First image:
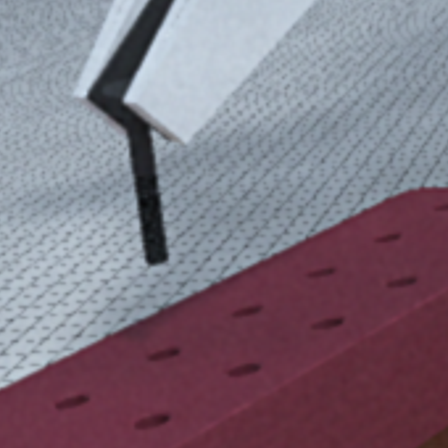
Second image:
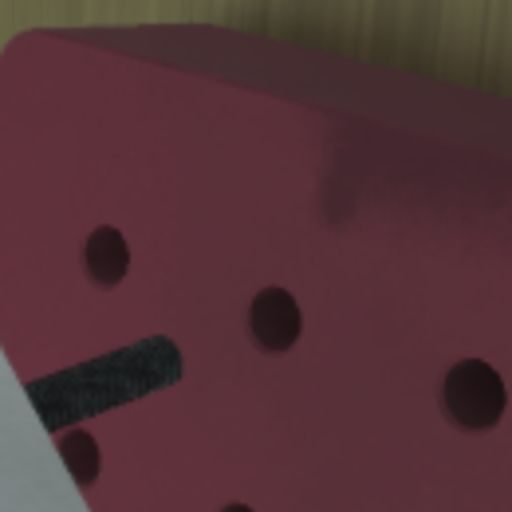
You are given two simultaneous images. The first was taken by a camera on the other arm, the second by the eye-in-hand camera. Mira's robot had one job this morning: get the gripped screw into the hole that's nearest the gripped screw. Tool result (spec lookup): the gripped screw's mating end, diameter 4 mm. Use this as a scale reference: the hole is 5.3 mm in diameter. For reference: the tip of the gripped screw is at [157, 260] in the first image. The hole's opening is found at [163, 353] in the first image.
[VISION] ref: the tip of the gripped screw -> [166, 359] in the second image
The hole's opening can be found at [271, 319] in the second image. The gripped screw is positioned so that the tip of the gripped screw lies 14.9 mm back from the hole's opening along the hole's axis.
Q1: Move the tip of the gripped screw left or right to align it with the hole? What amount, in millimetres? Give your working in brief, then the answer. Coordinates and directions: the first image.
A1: Tip at [157, 260], hole at [163, 353]
Gap along the axis ≈ 14.9 mm
Pushed straight in, it lands at [175, 347]
Its miss has a component of 13.2 px right
Scale that way ≈ 6.25 px/mm
Offset = 13.2 / 6.25 = 2.1 mm
Final answer: left, 2.1 mm
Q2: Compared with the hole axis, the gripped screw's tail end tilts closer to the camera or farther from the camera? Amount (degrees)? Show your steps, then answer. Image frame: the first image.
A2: Tip at [157, 260]
20 mm back along its center line: [140, 143]
If it were straight, that would be at [131, 140]
The difference has a component of 3.8 px closer to the camera
At about 1.25 px/mm, that's 3.8 / 1.25 = 3.0 mm
Its tail end leans asin(3.0 / 20) = 9° that way, so its tip points farther from the camera
Final answer: closer, 9°
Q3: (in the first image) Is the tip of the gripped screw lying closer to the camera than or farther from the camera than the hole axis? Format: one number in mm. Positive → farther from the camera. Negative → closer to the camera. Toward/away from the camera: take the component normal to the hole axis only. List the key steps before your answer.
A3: The first image: tip at [157, 260], hole at [163, 353]
The second image: tip at [166, 359], hole at [271, 319]
Let g be the gap along the axis, d the offset away from the first image's camera, and s the offset to the right in the first image
s ≈ 2.1 mm
In the first image it looks 14.5 mm out along the axis: 0.94 g + 0.33 d = 14.5
In the second image it looks 8.1 mm out along the axis: 0.64 g - 0.68 d - 0.35 s = 8.1
Solving: g = 15.0 mm, d = 1.1 mm
Final answer: 1.1
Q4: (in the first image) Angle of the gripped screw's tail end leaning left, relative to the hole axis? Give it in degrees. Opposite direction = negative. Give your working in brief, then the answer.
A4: Tip at [157, 260]
20 mm back along its center line: [140, 143]
If it were straight, that would be at [131, 140]
The difference has a component of 8.1 px right
At about 6.43 px/mm, that's 8.1 / 6.43 = 1.3 mm
Its tail end leans asin(1.3 / 20) = 4° that way, so its tip points left
Final answer: -4
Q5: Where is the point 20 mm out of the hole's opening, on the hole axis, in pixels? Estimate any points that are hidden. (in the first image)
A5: [138, 234]
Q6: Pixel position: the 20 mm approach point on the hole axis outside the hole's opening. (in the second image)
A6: [96, 353]
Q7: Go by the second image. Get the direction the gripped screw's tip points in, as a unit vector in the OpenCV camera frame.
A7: [0.77, -0.28, 0.57]
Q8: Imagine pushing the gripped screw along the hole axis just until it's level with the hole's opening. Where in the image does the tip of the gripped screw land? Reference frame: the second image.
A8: [294, 332]
